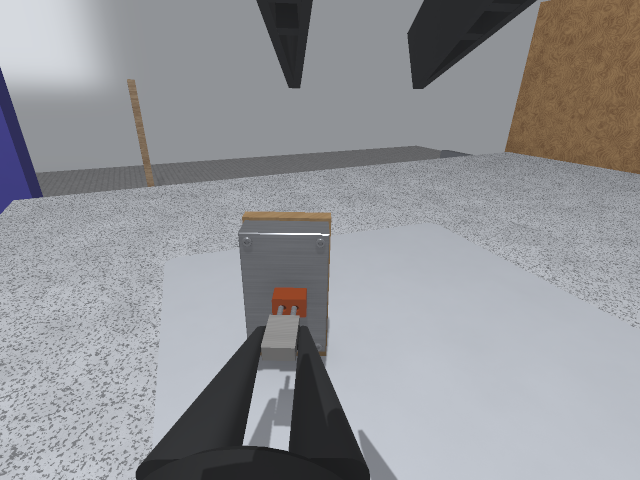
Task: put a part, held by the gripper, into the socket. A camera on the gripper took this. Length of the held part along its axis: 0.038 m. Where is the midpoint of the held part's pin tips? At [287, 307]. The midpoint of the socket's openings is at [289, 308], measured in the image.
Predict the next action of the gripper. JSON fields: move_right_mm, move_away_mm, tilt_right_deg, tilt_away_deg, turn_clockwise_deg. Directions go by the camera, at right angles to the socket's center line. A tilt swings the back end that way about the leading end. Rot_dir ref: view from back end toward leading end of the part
{"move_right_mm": 1.0, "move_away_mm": 6.4, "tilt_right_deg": 2, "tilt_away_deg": -1, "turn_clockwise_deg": 1}
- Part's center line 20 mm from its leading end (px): [283, 329]
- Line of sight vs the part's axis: 37.0 degrees
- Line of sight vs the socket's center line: 36.0 degrees
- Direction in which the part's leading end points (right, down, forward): [0.03, -0.42, 0.91]
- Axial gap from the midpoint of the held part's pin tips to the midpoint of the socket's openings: 8 mm
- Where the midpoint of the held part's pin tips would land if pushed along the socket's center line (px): [288, 299]
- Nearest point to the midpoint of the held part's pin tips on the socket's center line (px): [288, 316]
